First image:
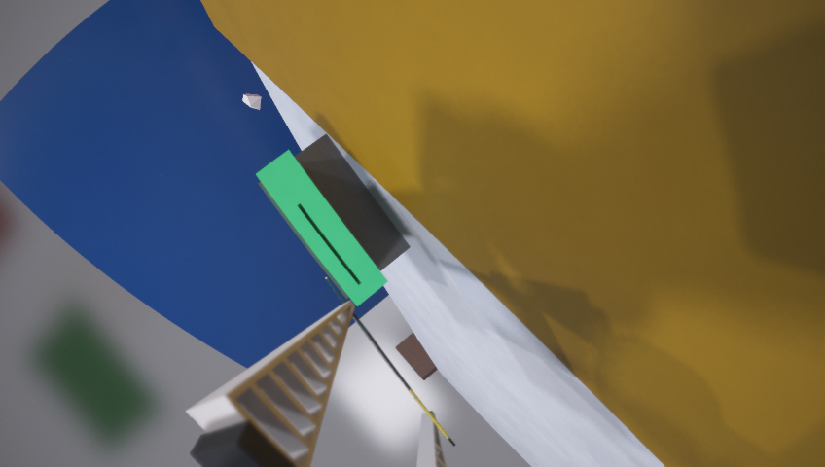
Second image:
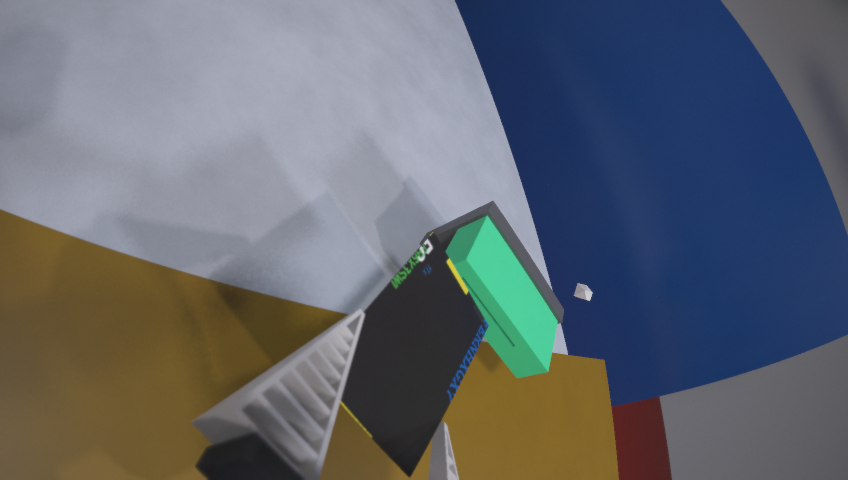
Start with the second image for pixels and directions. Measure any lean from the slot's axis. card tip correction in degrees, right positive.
-4
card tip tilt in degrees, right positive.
4
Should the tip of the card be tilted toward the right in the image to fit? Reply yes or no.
no
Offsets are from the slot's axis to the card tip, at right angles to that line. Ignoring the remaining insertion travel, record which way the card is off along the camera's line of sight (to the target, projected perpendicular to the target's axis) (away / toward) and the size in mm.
Toward, 34.2 mm
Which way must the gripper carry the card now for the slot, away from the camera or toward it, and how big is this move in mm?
Away from the camera, 34.2 mm.
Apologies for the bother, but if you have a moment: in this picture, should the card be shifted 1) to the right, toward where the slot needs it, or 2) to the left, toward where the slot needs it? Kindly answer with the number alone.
1
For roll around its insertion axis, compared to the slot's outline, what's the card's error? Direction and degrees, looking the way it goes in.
Clockwise 4°
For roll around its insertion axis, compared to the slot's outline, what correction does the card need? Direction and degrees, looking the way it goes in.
Counterclockwise 4°
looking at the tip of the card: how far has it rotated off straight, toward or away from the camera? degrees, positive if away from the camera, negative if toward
+3°
